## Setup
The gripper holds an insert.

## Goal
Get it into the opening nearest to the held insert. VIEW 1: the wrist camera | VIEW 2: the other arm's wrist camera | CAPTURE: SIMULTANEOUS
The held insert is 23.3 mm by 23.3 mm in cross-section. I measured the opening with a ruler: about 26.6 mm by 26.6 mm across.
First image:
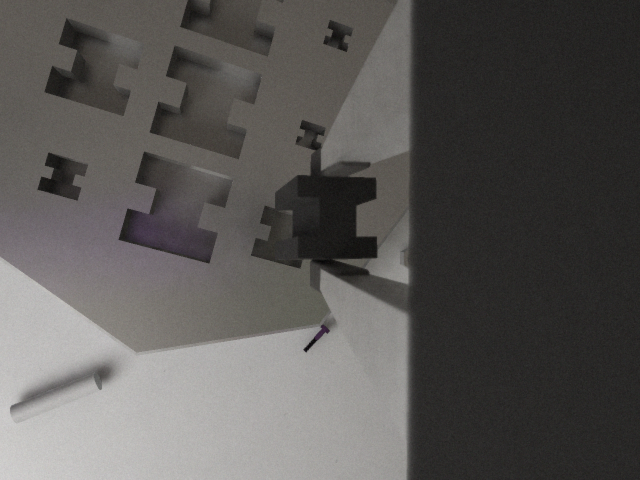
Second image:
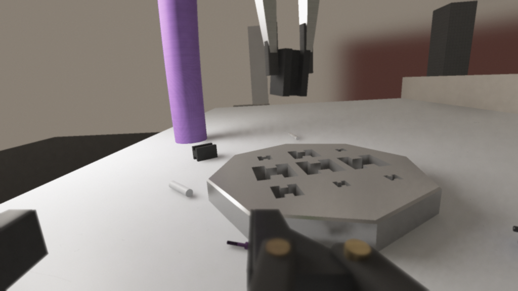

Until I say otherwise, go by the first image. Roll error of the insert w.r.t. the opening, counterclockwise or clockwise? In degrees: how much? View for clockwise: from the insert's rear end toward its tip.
counterclockwise, 15.2°
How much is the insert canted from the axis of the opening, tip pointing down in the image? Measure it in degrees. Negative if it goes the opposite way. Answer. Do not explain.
+4.1
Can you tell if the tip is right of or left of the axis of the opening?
left
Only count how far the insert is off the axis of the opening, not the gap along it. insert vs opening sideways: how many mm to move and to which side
1.9 mm, right
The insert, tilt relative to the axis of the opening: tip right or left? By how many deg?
left, 3.7°
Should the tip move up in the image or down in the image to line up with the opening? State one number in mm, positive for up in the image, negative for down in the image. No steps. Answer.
-5.6
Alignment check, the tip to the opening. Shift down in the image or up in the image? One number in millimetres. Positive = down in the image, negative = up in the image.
+5.6
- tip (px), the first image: [307, 226]
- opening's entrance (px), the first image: [282, 237]
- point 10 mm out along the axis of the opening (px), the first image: [285, 237]
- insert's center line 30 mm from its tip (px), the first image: [331, 219]
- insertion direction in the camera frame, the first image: [-0.18, -0.01, 0.98]
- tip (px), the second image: [287, 95]
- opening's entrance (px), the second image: [286, 190]
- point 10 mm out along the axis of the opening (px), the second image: [286, 180]
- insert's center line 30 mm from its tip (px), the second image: [290, 58]
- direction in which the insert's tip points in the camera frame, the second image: [-0.03, 0.96, 0.27]
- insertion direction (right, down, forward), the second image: [0.06, 0.97, 0.24]
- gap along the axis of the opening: 87.2 mm
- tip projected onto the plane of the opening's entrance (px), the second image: [290, 188]
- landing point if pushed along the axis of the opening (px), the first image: [278, 226]
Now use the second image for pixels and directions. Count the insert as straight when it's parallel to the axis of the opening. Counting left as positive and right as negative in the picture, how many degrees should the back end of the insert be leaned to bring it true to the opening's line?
5.4°
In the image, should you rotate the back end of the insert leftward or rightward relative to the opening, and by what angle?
Leftward, 5.4°
